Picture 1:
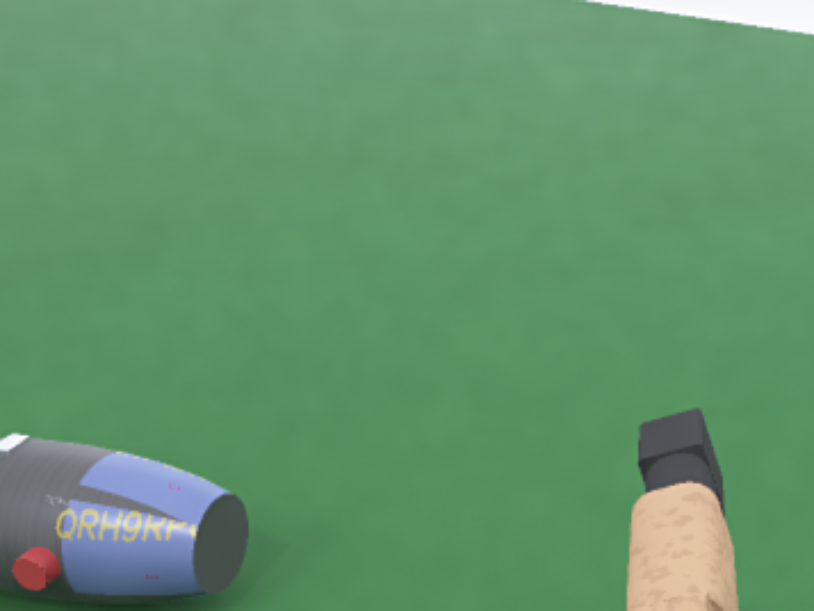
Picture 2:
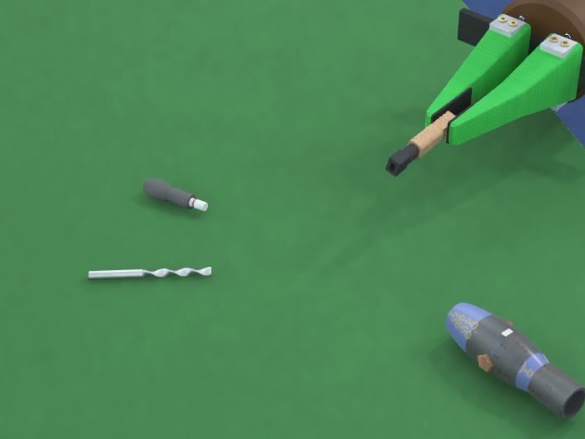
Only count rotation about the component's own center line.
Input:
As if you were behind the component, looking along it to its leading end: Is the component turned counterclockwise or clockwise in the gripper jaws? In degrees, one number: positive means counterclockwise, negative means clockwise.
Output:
+15
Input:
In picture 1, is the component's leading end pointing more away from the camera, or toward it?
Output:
Away
